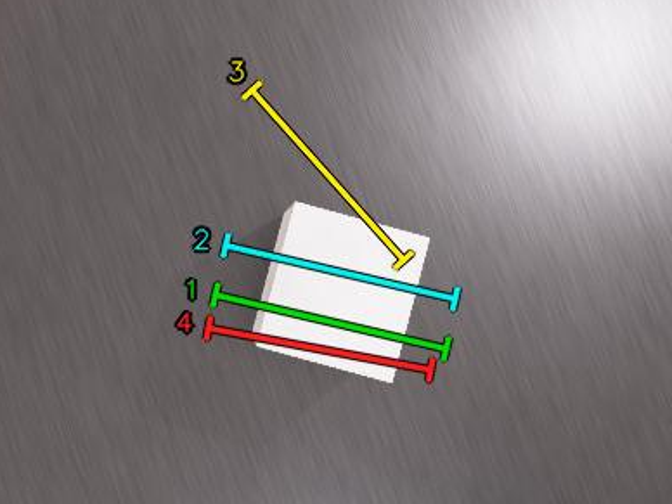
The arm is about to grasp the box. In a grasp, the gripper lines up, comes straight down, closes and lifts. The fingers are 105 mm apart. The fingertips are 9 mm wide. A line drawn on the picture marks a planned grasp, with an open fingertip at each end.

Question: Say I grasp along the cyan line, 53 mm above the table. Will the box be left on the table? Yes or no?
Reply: No
